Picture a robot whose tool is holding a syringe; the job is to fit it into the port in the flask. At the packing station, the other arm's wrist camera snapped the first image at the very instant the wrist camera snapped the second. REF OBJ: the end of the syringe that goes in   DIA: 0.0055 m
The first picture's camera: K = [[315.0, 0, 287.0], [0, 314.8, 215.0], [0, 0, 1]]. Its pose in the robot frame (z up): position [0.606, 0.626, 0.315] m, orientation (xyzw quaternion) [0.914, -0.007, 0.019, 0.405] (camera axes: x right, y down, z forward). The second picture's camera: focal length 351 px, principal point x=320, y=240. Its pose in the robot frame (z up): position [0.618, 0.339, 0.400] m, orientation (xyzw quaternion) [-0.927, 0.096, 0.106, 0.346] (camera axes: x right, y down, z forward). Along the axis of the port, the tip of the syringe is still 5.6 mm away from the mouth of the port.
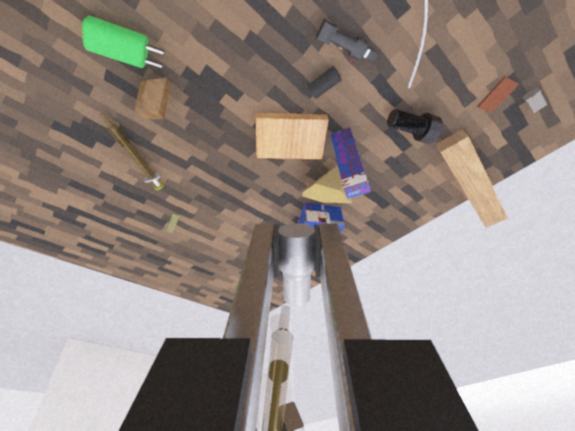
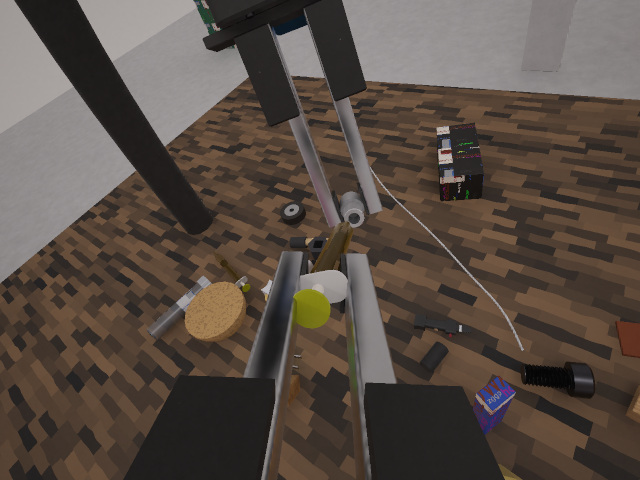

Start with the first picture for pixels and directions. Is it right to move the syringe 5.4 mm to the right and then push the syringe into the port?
Not yet. Swing the syringe's rear end 7° to the right and 7° away from the viewer, pivoting on its tip. Then make that move, and guide it straight in.
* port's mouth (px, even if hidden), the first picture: x=296, y=298
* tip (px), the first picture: x=285, y=307
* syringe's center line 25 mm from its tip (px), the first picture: x=280, y=352
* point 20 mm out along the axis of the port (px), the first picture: x=297, y=332
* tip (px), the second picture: x=346, y=224
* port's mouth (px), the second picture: x=354, y=218
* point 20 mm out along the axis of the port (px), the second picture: x=356, y=229
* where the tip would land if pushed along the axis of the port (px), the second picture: x=346, y=221
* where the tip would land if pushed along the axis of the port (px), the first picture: x=285, y=297
